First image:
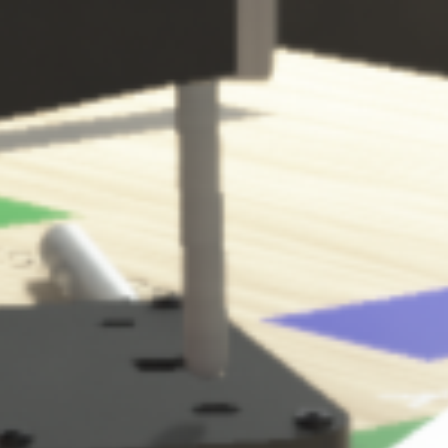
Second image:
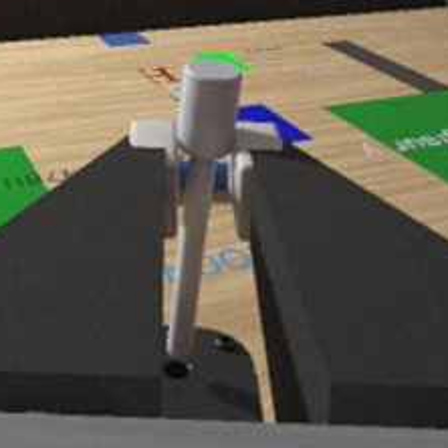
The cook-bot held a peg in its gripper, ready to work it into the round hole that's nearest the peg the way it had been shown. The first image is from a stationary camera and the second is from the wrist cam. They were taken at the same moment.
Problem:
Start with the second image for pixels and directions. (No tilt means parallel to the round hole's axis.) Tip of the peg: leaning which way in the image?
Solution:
Left
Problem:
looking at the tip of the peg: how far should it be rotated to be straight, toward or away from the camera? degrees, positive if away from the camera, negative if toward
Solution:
-2.7°
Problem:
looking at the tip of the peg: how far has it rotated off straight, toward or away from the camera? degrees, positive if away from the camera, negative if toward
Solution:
+2.7°
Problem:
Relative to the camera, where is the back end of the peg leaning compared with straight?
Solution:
Toward the camera
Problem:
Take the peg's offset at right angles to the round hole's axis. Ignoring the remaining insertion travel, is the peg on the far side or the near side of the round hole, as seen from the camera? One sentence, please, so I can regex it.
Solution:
It is on the near side.
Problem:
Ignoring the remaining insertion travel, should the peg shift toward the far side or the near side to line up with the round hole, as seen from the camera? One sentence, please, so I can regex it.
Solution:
It should shift toward the far side.
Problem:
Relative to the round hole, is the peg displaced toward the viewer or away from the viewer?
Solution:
Toward the viewer
